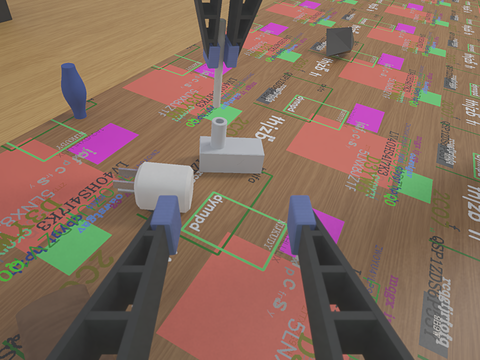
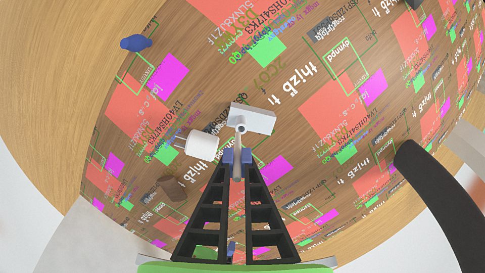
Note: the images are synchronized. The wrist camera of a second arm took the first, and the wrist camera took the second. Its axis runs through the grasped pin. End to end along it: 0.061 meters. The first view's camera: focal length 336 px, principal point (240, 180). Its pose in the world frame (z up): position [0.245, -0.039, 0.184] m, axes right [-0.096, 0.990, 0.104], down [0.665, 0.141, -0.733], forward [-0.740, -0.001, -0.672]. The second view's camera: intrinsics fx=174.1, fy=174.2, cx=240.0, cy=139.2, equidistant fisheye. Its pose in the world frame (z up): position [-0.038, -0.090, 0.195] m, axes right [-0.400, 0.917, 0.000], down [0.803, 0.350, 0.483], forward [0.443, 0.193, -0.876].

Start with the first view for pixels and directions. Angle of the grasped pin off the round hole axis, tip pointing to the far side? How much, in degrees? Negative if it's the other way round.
0

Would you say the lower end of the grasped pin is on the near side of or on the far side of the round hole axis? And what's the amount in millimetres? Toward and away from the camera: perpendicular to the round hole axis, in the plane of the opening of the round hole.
0.1 mm to the far side

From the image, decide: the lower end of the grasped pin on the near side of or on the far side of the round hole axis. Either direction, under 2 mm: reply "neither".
neither
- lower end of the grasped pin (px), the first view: (216, 106)
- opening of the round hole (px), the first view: (219, 120)
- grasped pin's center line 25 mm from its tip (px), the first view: (218, 74)
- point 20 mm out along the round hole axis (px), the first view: (221, 97)
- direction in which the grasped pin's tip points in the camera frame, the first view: [-0.10, 0.73, 0.67]
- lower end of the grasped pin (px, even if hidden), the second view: (238, 133)
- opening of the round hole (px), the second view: (241, 129)
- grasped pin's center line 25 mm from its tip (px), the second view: (237, 148)
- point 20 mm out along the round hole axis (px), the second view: (241, 139)
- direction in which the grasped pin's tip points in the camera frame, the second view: [0.00, -0.48, 0.88]
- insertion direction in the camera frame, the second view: [0.00, -0.48, 0.88]
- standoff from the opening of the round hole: 11.9 mm
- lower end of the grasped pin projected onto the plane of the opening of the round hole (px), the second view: (238, 128)
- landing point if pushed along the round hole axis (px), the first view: (215, 120)

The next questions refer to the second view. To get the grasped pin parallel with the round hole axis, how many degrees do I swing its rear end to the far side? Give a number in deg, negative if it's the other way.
0
